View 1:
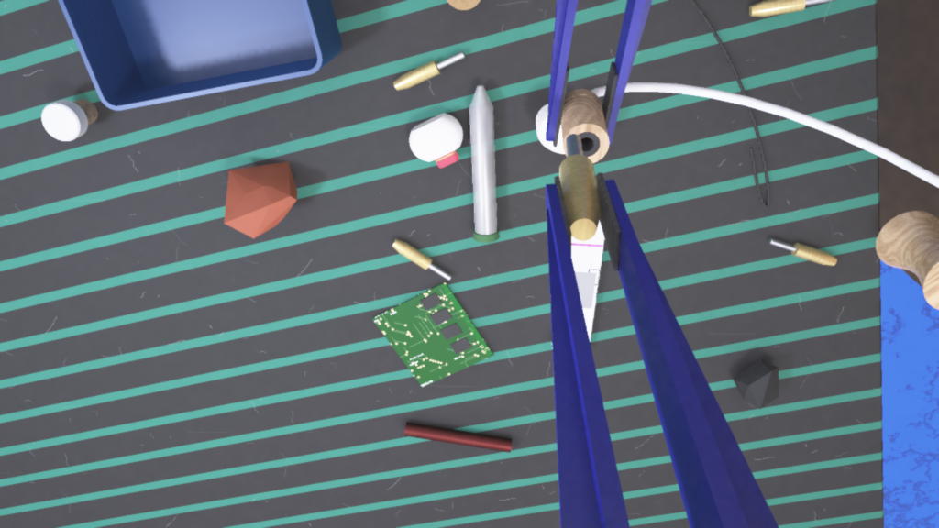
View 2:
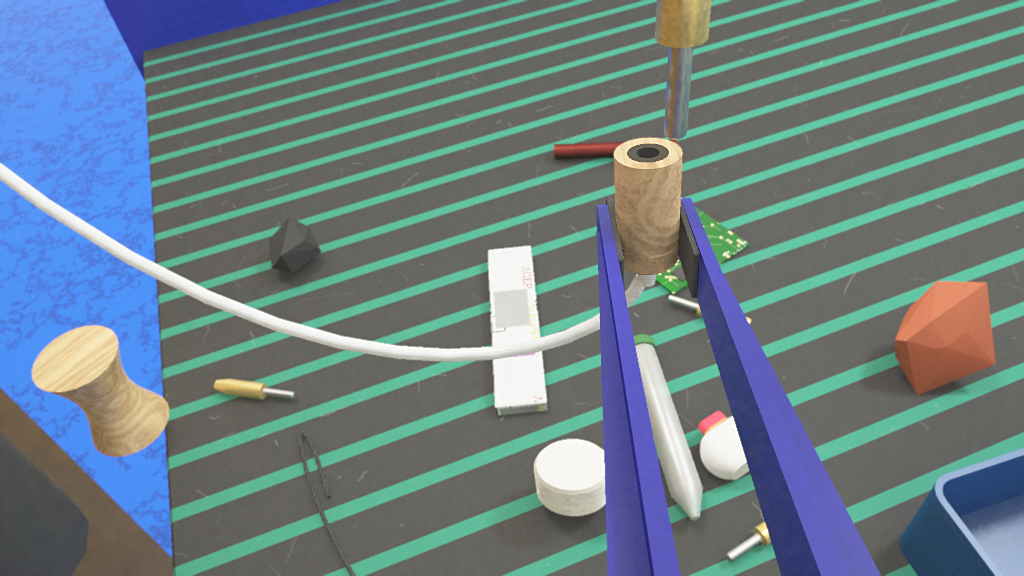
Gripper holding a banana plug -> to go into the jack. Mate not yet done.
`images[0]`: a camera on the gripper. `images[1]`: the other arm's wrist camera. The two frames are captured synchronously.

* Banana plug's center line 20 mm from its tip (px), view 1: (577, 173)
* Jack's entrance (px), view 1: (586, 144)
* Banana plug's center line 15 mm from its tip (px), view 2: (680, 55)
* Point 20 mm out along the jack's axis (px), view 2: (648, 46)
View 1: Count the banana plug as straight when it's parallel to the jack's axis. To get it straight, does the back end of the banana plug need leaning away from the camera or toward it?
Away from the camera
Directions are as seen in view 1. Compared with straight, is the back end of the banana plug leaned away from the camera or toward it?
Toward the camera
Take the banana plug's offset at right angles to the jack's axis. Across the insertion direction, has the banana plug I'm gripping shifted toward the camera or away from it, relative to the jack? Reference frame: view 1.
It has shifted toward the camera.
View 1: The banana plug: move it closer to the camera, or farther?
Farther
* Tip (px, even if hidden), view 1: (573, 139)
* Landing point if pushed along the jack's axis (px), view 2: (674, 158)
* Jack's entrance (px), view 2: (647, 152)
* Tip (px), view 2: (675, 136)
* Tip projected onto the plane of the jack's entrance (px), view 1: (572, 132)
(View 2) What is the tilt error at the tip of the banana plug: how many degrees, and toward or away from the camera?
2.4° away from the camera
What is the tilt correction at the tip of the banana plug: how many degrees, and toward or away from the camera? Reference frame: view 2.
2.4° toward the camera
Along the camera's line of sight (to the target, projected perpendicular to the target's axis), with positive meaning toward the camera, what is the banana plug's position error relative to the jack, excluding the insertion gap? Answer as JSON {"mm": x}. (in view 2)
{"mm": 2.5}
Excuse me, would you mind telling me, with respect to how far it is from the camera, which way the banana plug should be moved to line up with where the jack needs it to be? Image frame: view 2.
Farther from the camera
